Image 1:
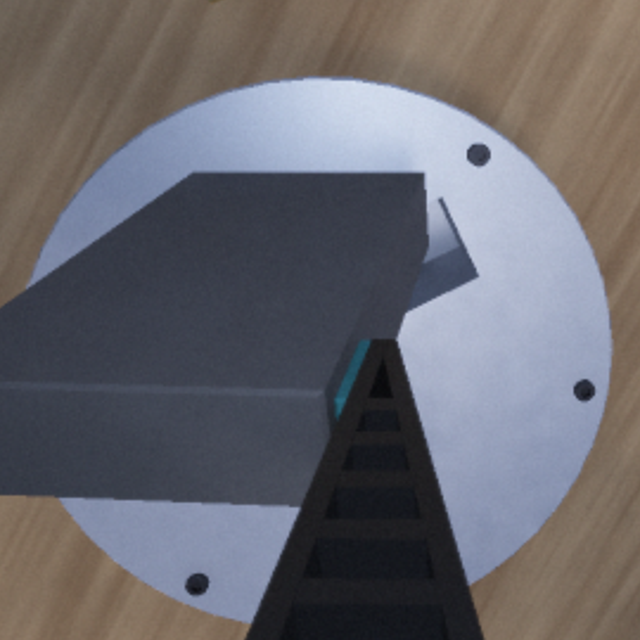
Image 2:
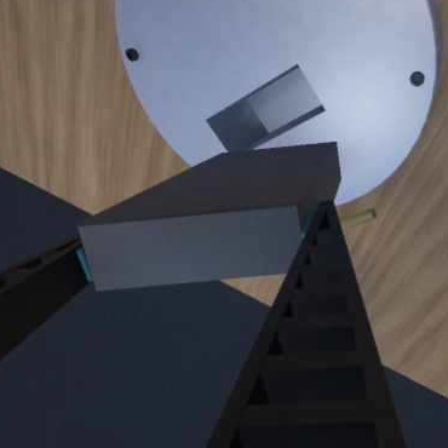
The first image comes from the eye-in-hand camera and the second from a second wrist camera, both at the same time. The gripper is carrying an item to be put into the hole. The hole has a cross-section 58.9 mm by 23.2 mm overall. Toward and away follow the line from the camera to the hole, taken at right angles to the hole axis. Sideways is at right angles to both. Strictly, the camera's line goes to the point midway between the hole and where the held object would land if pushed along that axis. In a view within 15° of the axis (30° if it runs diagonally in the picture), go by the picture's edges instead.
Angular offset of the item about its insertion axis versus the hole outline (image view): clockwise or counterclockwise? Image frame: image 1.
clockwise
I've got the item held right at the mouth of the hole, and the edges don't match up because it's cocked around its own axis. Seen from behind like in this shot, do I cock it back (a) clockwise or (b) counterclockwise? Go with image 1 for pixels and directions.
b
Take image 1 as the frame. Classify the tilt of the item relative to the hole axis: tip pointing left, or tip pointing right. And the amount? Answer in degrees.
13.4 degrees right
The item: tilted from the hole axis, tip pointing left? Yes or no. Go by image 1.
no
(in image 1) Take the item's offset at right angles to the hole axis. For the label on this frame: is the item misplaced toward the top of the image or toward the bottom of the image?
Top
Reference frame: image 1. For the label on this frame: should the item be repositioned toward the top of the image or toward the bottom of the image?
Bottom
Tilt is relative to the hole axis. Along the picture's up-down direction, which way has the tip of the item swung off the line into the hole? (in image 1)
Upward
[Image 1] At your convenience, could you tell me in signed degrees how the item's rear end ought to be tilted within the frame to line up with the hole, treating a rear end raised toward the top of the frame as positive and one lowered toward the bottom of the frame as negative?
+11.4°
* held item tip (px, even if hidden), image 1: (312, 207)
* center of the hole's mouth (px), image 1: (355, 288)
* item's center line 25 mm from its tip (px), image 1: (277, 251)
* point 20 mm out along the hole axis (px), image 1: (355, 312)
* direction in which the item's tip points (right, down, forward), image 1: [0.08, -0.39, 0.92]
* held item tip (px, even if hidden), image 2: (282, 165)
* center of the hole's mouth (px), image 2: (262, 115)
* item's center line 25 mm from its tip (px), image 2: (266, 180)
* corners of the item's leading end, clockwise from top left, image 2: (223, 153), (335, 142), (340, 177), (229, 188)
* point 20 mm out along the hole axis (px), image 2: (239, 130)
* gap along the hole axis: 8.0 mm
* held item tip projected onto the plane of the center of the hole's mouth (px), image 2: (289, 158)
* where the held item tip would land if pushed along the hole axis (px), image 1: (314, 202)
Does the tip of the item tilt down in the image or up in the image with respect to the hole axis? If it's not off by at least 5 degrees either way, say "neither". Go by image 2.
neither
